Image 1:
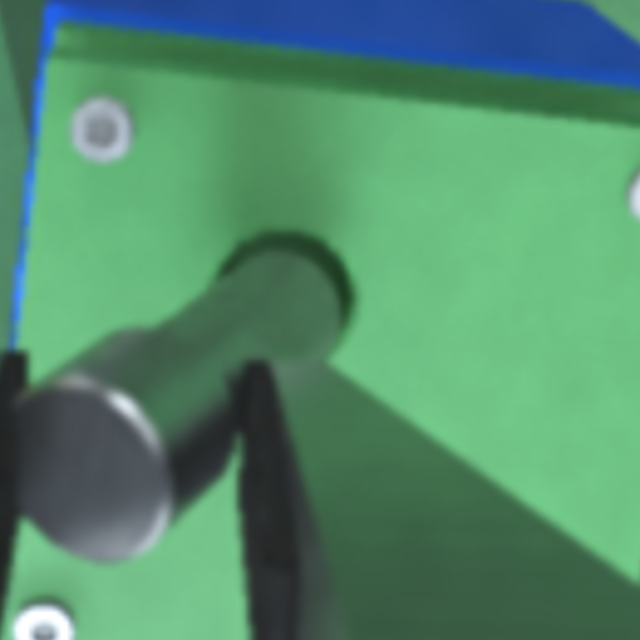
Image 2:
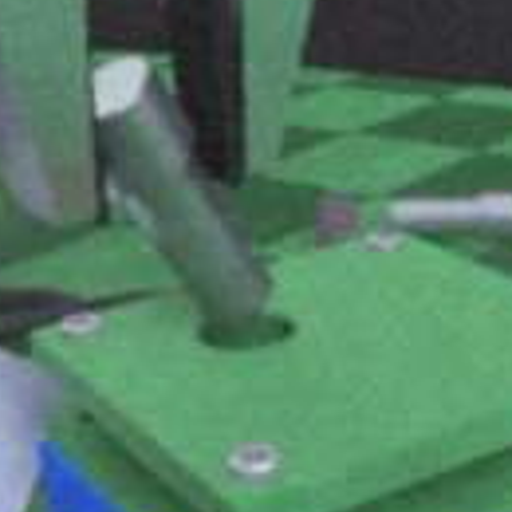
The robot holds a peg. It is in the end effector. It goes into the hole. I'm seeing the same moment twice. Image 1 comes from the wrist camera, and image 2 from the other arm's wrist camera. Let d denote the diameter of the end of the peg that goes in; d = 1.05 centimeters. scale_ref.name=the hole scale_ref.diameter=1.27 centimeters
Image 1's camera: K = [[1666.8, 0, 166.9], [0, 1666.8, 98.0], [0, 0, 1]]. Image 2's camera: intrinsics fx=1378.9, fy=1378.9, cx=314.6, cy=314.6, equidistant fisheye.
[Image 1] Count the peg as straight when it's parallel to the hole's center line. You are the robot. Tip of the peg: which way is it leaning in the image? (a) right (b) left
a
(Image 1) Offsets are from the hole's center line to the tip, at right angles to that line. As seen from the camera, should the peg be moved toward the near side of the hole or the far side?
far
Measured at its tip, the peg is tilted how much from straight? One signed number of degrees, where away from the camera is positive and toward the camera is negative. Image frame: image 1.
+6°
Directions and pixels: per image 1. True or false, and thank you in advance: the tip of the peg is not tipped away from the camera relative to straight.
False
